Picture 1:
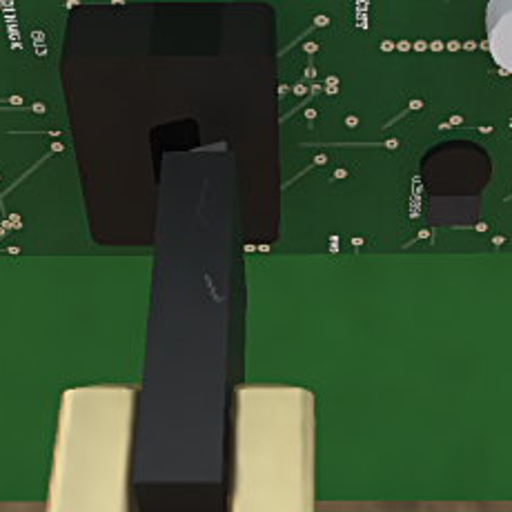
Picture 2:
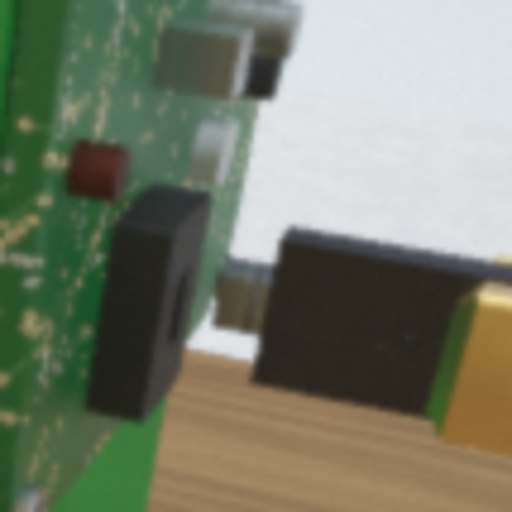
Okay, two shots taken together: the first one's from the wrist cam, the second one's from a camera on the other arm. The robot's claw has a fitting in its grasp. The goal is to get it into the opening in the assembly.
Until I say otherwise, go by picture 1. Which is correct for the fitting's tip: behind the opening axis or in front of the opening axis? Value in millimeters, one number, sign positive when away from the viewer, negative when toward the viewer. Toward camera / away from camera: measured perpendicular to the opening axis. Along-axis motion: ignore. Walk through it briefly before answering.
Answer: Picture 1: tip at (210, 176), opening at (176, 158)
Picture 2: tip at (218, 295), opening at (177, 308)
Let g be the gap along the axis, d the offset away from picture 1's camera, and s the offset to the right in picture 1
s ≈ 2.6 mm
In picture 1 it looks 1.2 mm out along the axis: 0.69 g + 0.72 d - 0.01 s = 1.2
In picture 2 it looks 3.7 mm out along the axis: 0.98 g + 0.04 d + 0.18 s = 3.7
Solving: g = 3.4 mm, d = -1.5 mm
So: -1.5
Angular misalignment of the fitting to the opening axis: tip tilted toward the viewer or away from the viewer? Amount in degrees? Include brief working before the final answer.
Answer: Tip at (210, 176)
20 mm back along its center line: (197, 391)
If it were straight, that would be at (197, 391)
The difference has a component of 0.0 px toward the viewer
At about 9.0 px/mm, that's 0.0 / 9.0 = 0.0 mm
Its rear end leans asin(0.0 / 20) = 0° that way
So: 0°
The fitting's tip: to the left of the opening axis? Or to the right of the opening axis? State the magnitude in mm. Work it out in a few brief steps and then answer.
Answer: Tip at (210, 176), opening at (176, 158)
Gap along the axis ≈ 3.3 mm
Pushed straight in, it lands at (212, 146)
Its miss has a component of 34.4 px to the right
Scale that way ≈ 13.0 px/mm
Offset = 34.4 / 13.0 = 2.6 mm
So: 2.6 mm right
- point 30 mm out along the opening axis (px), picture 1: (149, 488)
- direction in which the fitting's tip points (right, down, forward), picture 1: [0.01, -0.78, 0.62]
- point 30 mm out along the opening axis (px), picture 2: (482, 368)
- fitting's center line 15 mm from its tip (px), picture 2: (367, 324)
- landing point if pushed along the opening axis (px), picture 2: (186, 289)
